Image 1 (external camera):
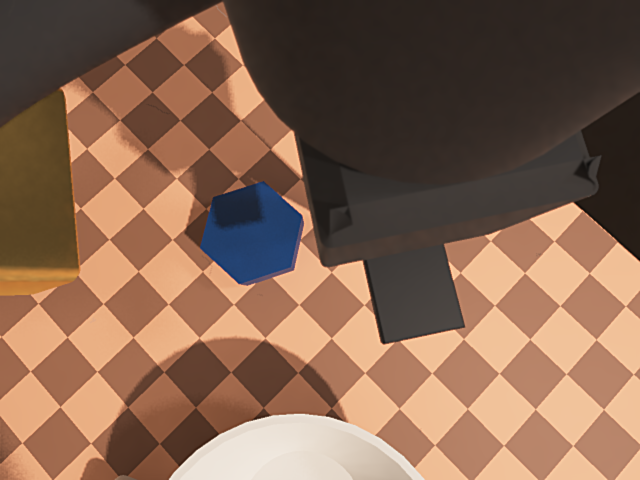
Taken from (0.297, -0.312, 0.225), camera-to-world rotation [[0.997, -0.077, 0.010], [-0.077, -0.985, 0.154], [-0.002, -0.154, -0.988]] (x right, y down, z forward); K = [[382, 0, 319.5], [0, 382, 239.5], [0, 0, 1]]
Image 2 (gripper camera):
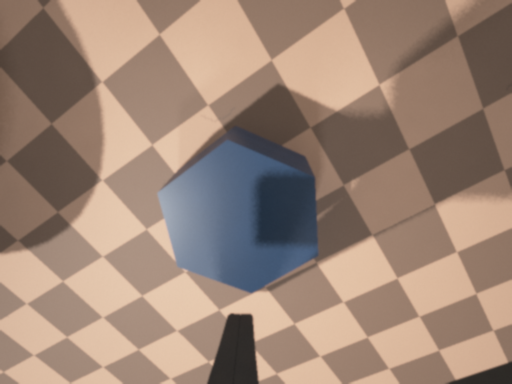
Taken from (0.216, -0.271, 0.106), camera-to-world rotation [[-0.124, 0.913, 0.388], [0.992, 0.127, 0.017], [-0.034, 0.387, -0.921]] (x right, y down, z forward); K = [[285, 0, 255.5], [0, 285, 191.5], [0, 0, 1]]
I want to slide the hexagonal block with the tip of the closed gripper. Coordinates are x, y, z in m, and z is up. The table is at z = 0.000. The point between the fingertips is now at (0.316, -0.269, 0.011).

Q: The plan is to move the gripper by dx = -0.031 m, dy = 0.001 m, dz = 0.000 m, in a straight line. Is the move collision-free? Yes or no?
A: No

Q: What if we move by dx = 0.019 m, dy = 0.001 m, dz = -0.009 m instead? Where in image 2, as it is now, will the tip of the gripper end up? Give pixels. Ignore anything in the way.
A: (239, 330)

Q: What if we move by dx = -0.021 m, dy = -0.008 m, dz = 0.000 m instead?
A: (226, 276)
